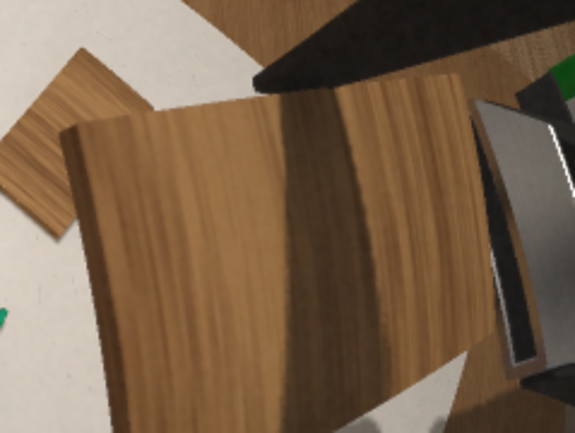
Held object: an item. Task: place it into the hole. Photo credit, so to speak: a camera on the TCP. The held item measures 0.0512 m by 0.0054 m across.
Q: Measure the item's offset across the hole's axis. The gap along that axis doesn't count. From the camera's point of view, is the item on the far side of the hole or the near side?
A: The far side

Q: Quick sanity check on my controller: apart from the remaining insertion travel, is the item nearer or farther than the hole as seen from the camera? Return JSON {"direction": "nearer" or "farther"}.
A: {"direction": "farther"}

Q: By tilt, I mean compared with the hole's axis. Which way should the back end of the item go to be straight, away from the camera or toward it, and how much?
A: Away from the camera, 7 degrees.

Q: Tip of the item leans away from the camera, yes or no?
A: Yes

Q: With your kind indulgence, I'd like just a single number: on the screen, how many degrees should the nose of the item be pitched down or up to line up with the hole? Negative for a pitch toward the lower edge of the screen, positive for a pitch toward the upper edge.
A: -12°

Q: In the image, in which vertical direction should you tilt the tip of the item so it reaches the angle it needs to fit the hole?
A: Down

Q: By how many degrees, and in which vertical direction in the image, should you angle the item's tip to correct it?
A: 12° down

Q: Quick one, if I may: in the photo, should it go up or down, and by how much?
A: Down, 5.7 mm

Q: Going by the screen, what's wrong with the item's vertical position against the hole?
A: It's high

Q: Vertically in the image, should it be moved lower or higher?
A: Lower

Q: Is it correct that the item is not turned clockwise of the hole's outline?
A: No

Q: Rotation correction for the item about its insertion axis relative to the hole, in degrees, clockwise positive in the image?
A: -19
